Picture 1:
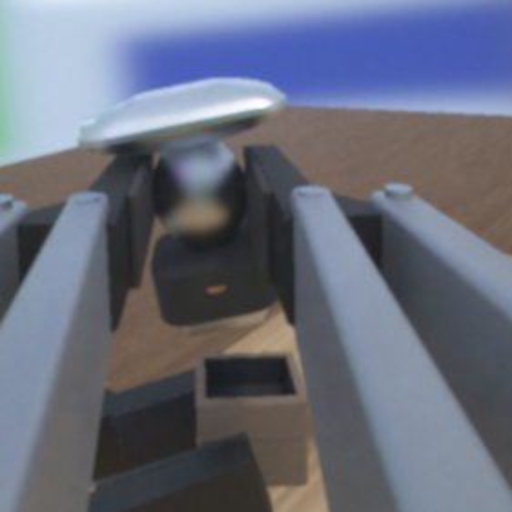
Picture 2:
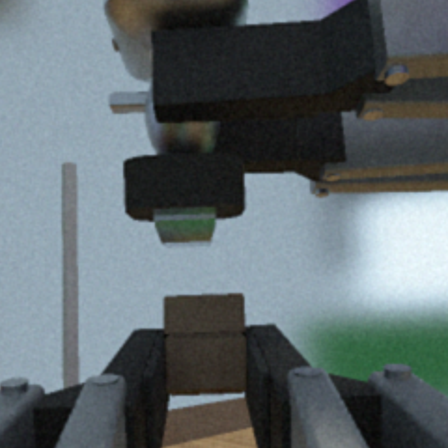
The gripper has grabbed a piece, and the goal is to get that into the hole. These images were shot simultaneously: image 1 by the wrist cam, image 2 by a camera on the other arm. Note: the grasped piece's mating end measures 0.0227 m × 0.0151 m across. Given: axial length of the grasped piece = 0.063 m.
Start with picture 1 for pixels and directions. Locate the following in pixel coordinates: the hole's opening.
(248, 375)
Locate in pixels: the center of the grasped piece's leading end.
(225, 315)
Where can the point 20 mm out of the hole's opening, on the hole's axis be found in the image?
(247, 304)
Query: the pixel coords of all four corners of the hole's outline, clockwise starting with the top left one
(204, 358), (286, 355), (297, 395), (205, 398)
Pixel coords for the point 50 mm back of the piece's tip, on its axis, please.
(187, 136)
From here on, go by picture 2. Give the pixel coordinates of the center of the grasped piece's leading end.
(187, 244)
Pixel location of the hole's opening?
(203, 301)
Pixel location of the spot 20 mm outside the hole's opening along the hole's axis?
(201, 230)
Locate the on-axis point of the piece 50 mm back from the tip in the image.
(180, 60)
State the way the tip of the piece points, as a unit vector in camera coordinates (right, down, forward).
[0.04, 1.00, -0.04]
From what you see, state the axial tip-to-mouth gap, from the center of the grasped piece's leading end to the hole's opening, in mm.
14.7 mm
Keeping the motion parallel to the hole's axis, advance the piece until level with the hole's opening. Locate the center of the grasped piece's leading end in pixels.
(189, 299)
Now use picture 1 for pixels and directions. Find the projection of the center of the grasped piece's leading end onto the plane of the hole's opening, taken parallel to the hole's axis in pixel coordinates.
(226, 367)
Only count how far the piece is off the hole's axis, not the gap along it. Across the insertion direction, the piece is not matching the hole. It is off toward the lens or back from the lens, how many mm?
Back from the lens, 3.4 mm.
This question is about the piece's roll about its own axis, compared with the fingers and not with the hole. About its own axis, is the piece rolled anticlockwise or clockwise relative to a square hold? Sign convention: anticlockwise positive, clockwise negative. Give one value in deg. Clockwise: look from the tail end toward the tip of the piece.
0
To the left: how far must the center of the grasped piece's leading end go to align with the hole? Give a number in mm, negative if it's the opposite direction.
-5.7
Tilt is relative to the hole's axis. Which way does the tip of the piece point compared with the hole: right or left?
Right
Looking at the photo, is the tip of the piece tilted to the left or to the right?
To the right.
